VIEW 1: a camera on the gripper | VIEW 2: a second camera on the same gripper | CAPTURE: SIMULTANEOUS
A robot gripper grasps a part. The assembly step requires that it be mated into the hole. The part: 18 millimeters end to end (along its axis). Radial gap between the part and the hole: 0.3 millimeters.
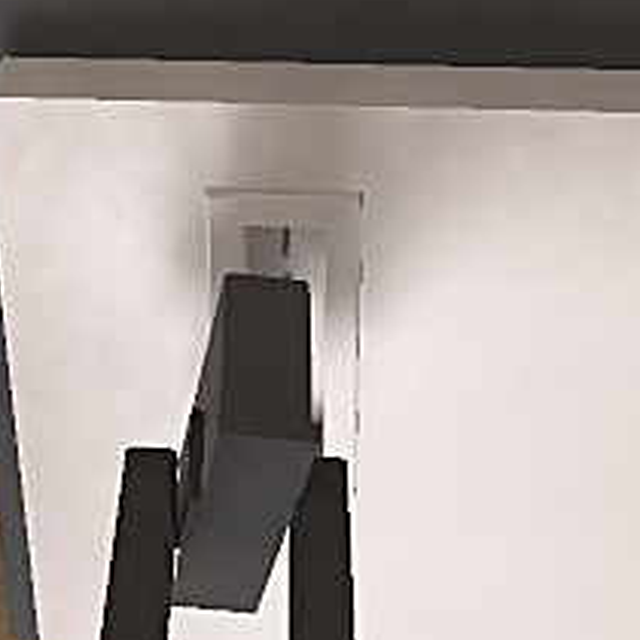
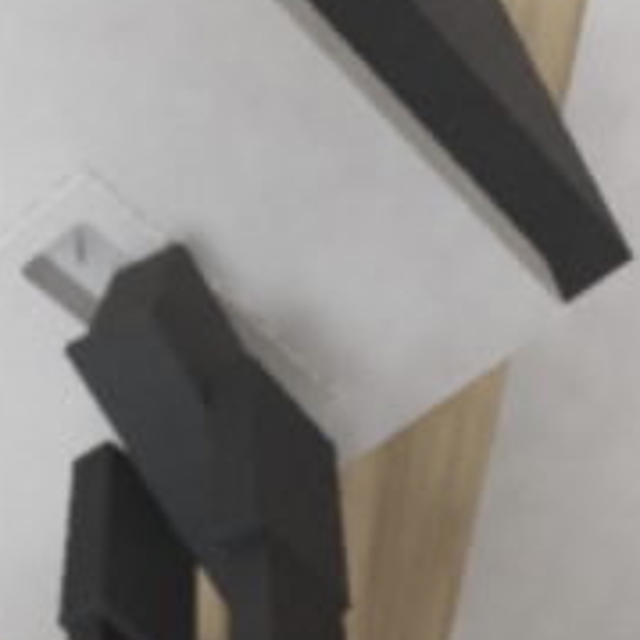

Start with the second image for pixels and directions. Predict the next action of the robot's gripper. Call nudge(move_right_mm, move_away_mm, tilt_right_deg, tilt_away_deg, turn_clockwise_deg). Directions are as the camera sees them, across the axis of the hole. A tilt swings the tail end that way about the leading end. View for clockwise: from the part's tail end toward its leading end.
nudge(-5.6, -1.6, 13, 14, -11)
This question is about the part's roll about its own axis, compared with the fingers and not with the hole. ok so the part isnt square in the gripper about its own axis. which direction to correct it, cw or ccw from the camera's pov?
ccw
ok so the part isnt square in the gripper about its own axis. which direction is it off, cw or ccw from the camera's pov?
cw
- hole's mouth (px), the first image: (283, 355)
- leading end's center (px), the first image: (242, 369)
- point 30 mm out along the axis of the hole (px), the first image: (262, 555)
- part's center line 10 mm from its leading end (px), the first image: (240, 454)
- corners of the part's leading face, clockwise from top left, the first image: (225, 269), (311, 279), (256, 453), (182, 446)
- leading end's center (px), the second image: (226, 390)
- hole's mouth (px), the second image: (161, 337)
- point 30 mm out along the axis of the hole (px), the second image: (194, 542)
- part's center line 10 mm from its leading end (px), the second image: (212, 440)
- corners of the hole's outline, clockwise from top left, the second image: (16, 271), (83, 216), (294, 397), (230, 442)
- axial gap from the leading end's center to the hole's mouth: 8.4 mm
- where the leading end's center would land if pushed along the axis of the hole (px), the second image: (216, 339)
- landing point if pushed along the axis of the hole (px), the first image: (248, 322)
